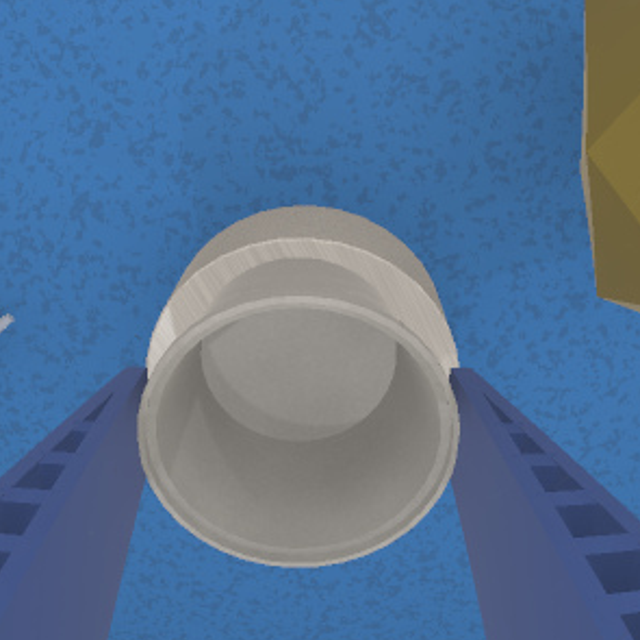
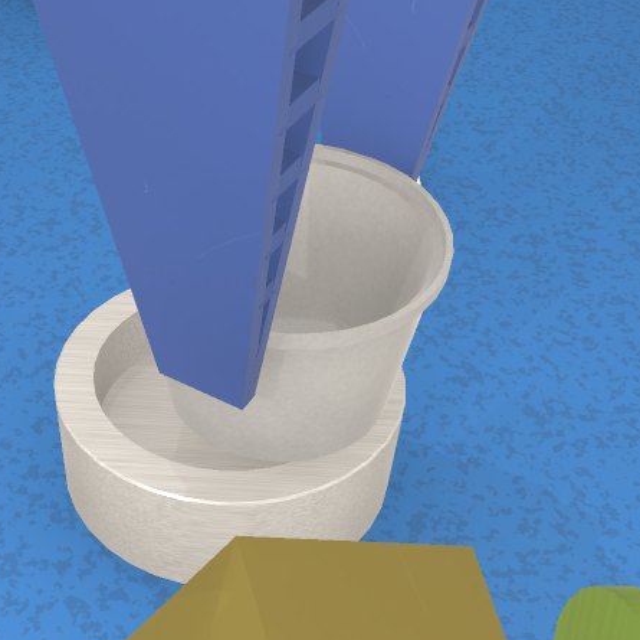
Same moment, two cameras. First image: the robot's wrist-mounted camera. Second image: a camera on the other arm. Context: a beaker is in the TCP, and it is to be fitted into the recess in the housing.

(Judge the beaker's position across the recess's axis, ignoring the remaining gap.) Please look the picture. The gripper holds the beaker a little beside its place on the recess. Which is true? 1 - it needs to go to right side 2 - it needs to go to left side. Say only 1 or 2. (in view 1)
1
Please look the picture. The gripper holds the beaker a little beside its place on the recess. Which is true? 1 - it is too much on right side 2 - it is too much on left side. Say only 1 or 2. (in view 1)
2
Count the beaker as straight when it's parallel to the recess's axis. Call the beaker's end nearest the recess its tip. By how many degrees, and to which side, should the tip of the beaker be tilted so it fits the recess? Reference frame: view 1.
3° to the right
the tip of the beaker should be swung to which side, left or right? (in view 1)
right
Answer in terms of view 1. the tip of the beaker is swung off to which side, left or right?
left
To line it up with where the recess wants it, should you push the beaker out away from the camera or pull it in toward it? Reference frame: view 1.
Push out
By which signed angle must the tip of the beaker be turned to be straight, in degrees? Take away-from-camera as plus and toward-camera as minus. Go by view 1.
-2°
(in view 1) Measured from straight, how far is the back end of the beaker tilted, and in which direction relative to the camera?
2°, toward the camera
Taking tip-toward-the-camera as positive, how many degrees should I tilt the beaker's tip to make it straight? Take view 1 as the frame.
2 degrees
